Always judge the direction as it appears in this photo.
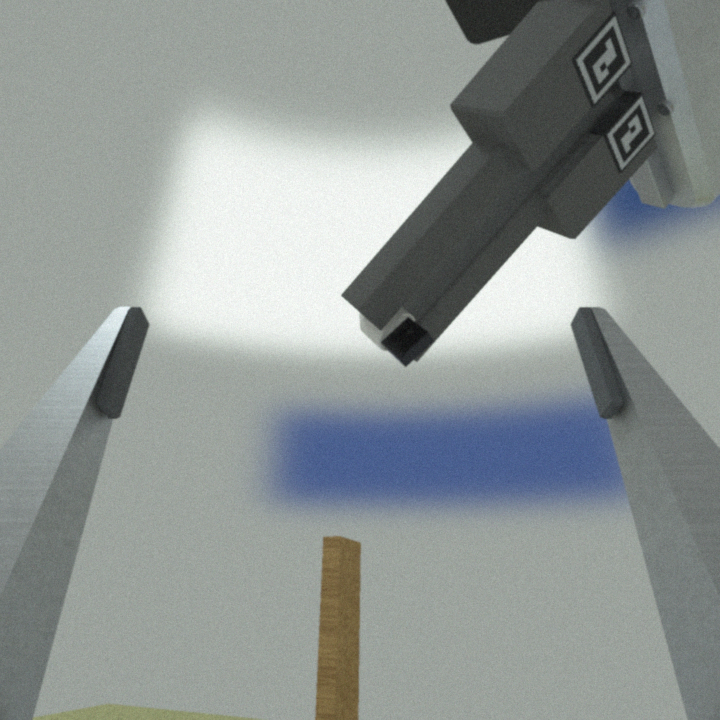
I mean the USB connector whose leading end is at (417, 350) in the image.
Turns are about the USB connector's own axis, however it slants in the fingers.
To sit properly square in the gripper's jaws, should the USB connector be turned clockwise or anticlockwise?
Anticlockwise

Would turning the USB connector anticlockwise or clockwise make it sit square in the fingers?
Anticlockwise
